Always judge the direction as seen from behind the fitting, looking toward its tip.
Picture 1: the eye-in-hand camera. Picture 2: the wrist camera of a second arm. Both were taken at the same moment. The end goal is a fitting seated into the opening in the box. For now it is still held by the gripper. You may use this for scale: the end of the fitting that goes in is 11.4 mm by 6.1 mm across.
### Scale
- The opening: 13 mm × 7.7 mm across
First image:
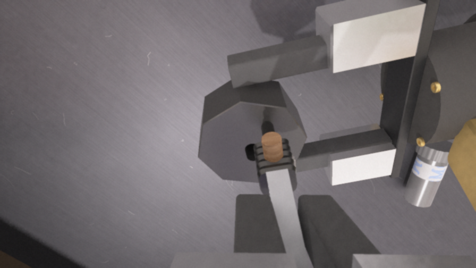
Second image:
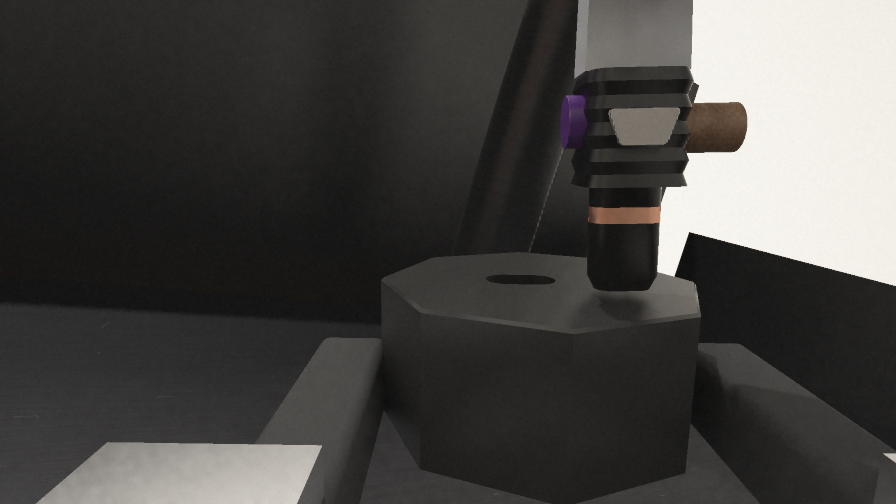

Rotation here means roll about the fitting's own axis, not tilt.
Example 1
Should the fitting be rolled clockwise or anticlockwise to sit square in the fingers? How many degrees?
10 degrees clockwise
